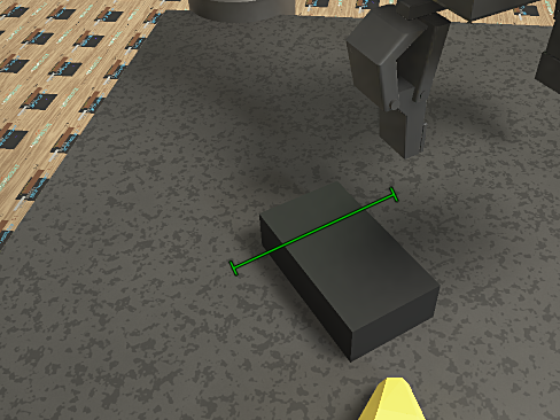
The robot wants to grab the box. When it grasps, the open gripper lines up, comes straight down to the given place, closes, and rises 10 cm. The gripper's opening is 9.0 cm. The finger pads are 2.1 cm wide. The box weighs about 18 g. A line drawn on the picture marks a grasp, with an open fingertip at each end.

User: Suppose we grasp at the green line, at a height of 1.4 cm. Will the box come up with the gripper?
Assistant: Yes
